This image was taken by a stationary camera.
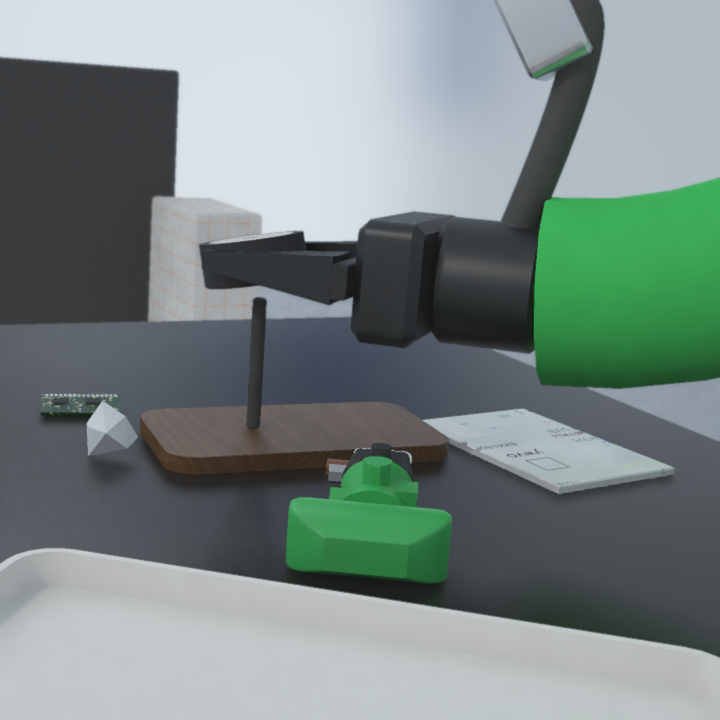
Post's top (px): [259, 297]
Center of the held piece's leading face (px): [257, 281]
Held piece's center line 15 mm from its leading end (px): [252, 243]
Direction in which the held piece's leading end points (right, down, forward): [0.12, 0.98, 0.16]
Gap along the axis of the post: 6.5 mm
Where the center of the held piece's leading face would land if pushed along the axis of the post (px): [256, 297]

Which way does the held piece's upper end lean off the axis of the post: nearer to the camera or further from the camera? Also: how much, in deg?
Further, 4.2 degrees

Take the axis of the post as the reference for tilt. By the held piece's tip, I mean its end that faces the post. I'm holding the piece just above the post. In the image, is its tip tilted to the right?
Yes

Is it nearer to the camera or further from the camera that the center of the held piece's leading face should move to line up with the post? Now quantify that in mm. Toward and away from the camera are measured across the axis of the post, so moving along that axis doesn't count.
Unclear from this view: somewhere between 3.0 mm nearer and 7.0 mm further. I'd look again from closer, or from another side.
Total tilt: 11.7 degrees
